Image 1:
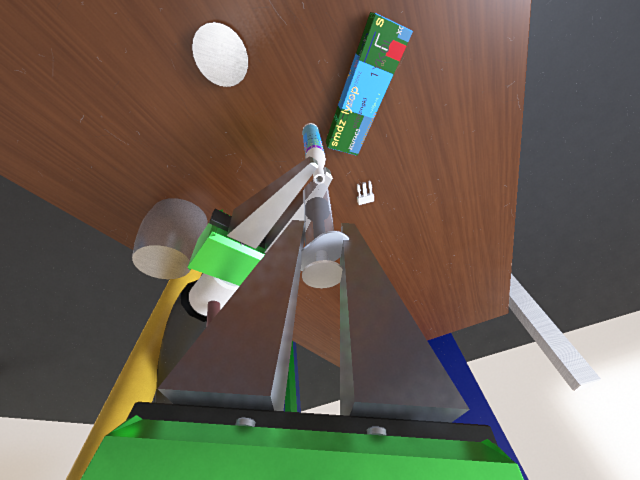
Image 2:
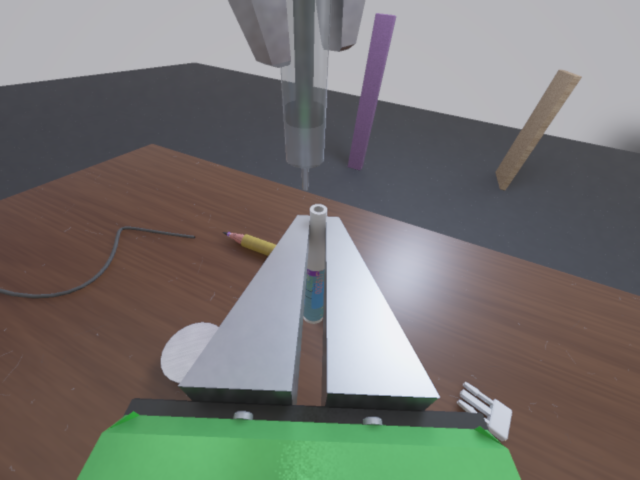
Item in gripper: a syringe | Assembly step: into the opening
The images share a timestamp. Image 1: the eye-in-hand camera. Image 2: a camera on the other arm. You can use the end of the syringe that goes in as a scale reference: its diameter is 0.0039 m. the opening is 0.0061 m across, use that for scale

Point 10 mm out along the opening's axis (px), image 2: (319, 193)
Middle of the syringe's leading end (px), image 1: (314, 179)
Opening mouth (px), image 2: (318, 209)
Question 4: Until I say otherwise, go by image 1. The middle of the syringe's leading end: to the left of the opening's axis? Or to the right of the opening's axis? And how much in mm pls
3.8 mm left
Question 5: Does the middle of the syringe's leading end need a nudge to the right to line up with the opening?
Yes
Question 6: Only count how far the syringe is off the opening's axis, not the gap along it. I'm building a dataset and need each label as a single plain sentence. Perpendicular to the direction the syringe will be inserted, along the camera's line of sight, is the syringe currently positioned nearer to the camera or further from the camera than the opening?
It is positioned nearer to the camera.
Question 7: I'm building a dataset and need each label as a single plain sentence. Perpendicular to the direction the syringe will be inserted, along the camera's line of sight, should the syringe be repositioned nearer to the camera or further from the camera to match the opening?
It should be repositioned further from the camera.
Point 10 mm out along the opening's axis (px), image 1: (320, 185)
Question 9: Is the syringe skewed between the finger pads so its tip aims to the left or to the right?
Left
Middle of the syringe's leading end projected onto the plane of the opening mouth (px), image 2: (305, 206)
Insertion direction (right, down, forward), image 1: [-0.10, -0.68, 0.73]
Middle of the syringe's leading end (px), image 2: (305, 189)
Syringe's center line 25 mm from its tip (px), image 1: (316, 198)
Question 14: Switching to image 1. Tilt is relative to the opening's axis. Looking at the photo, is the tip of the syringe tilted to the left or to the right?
To the right.
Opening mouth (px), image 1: (319, 179)
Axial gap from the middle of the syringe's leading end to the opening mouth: 11.4 mm
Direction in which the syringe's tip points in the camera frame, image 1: [-0.06, -0.70, 0.71]
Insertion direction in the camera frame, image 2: [-0.04, 0.74, 0.67]
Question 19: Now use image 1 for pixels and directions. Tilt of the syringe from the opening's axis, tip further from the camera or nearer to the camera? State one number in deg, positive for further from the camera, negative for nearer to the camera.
-1
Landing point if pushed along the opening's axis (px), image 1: (313, 172)
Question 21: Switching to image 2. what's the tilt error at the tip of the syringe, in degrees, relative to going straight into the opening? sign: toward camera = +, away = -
-3°
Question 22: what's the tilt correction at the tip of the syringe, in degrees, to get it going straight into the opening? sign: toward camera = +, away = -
+3°
